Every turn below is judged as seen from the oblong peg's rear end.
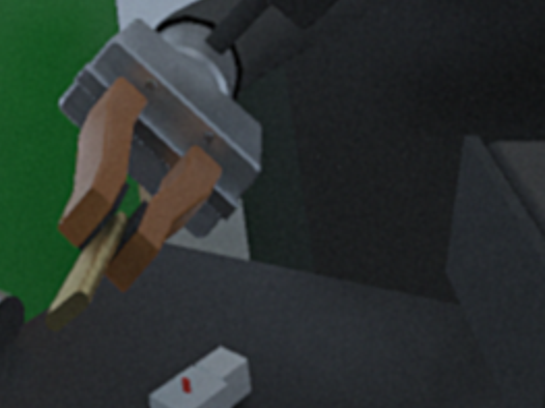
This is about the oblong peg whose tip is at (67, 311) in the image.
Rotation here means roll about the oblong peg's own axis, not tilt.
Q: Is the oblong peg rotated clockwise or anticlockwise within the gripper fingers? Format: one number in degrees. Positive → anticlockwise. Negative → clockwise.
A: 10
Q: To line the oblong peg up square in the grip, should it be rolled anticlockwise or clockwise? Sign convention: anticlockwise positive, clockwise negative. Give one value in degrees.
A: -10
